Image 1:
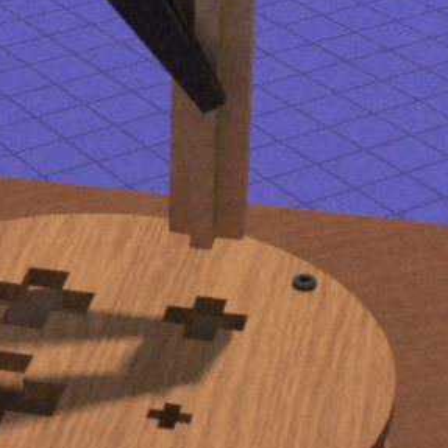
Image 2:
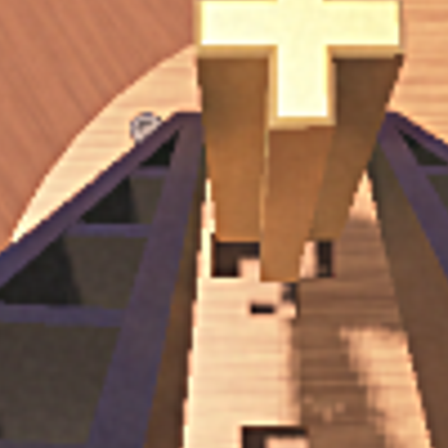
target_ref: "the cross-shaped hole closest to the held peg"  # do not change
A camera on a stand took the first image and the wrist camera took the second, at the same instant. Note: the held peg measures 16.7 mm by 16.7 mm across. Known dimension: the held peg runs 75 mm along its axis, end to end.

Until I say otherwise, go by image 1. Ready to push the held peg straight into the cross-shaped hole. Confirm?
Yes. It's lined up and straight, so guide it straight in.

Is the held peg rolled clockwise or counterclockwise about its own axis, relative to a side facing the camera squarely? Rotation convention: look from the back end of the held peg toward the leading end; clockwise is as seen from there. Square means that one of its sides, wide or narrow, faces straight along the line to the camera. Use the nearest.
Clockwise
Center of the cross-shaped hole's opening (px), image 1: (204, 318)
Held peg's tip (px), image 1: (207, 232)
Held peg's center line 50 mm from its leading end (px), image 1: (213, 25)
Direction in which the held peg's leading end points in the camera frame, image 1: [0.02, 0.87, 0.49]
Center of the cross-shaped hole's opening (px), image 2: (272, 255)
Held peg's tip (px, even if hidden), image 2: (278, 224)
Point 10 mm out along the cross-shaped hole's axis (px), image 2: (274, 242)
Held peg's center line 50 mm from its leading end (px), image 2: (290, 117)
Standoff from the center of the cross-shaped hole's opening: 23 mm
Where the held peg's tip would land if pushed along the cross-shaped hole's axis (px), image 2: (274, 254)
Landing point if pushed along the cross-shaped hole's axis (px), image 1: (204, 318)
